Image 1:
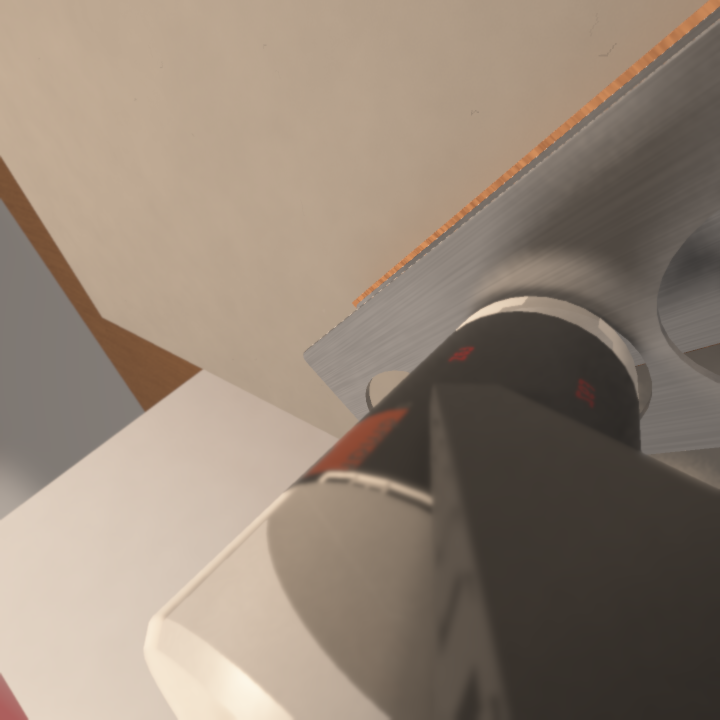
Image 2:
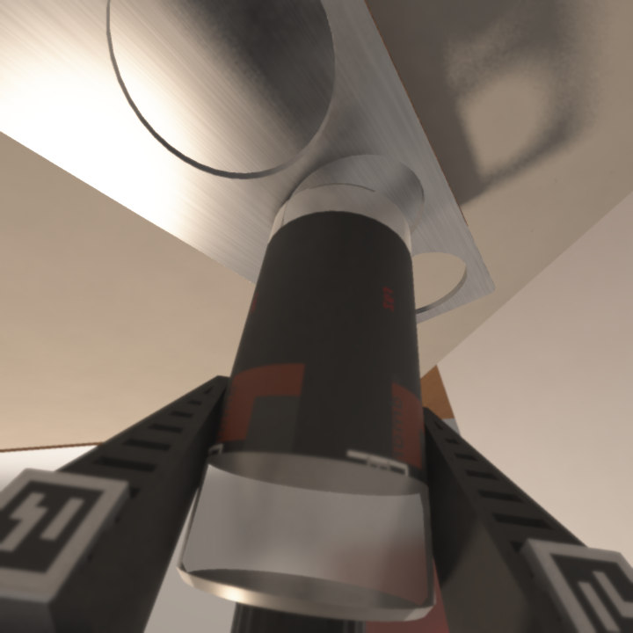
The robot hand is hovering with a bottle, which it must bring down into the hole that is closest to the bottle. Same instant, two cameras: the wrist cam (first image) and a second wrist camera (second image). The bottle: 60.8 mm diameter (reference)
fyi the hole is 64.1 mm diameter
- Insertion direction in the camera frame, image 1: [0.54, -0.58, 0.61]
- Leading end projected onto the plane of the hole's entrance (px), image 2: (337, 228)
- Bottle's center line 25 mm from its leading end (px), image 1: (513, 414)
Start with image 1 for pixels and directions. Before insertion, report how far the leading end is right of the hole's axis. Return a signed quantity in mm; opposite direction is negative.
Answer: -4
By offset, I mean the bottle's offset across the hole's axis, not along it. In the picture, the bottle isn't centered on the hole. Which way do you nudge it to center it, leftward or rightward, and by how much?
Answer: Rightward, 4 mm
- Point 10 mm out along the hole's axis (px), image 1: (536, 399)
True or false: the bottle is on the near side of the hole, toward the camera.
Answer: True
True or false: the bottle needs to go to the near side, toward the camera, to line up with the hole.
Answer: False
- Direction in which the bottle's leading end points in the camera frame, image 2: [0.11, -0.82, 0.56]
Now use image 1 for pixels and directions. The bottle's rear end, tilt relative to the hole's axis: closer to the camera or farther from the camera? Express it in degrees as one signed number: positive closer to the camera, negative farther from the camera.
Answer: 13
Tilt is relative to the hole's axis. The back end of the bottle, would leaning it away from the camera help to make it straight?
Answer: Yes
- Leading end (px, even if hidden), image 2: (340, 241)
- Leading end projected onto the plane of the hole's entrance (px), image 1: (535, 365)
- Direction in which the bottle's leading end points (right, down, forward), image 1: [0.54, -0.39, 0.74]
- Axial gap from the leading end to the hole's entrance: 8 mm
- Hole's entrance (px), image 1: (543, 382)
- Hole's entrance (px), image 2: (353, 221)
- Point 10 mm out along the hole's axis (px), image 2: (357, 237)
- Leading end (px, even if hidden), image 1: (529, 378)
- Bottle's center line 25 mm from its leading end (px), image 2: (335, 283)
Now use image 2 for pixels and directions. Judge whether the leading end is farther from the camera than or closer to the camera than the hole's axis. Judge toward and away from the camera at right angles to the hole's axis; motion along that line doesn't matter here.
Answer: Farther
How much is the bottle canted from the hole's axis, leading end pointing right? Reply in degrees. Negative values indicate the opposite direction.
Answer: 12
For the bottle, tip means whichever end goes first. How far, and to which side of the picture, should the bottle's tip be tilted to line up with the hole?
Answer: 12° to the left
